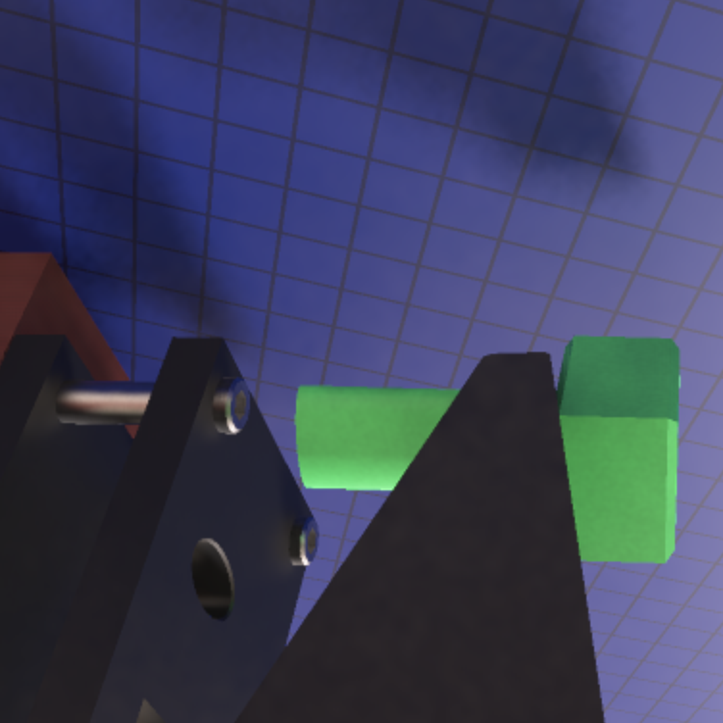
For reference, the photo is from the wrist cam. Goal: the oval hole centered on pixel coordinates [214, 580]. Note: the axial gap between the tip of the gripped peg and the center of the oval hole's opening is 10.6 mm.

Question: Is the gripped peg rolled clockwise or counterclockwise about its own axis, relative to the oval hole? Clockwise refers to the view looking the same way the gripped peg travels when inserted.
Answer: Clockwise
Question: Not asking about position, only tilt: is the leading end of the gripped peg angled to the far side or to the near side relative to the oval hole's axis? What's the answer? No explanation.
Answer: Near side
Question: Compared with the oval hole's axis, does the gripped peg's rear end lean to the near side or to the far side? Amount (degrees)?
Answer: Far side, 4°
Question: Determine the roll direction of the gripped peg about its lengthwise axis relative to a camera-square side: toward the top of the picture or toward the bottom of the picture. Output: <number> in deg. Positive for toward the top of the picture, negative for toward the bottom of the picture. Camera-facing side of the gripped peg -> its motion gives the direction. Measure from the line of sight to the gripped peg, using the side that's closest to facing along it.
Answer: -32
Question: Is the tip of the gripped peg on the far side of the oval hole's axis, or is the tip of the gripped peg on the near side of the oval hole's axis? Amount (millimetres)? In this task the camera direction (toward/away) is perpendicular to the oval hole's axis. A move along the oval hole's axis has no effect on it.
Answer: Near side, 4 mm
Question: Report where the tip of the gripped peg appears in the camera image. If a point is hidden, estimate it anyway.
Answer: (304, 437)
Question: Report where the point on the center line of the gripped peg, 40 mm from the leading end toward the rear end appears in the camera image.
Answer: (660, 446)
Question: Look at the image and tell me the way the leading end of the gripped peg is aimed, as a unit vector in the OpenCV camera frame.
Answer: [-1.00, -0.03, 0.01]
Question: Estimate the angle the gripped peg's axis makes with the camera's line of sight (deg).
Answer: 74°
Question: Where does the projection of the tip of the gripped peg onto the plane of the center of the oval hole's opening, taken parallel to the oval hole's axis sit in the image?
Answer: (212, 434)
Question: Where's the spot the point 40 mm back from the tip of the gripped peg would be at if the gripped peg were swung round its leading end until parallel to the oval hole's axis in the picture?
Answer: (659, 445)
